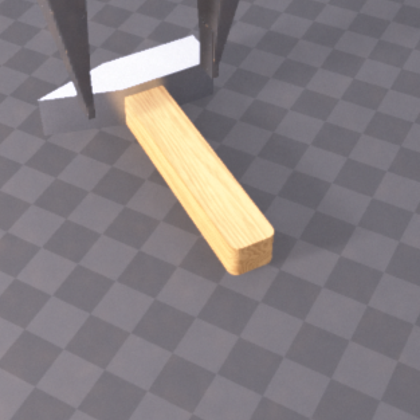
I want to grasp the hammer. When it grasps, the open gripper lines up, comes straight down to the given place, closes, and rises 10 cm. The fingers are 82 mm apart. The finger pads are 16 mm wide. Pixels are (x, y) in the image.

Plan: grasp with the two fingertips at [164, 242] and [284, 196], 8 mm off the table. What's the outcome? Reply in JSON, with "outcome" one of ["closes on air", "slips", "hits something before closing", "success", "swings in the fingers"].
{"outcome": "swings in the fingers"}
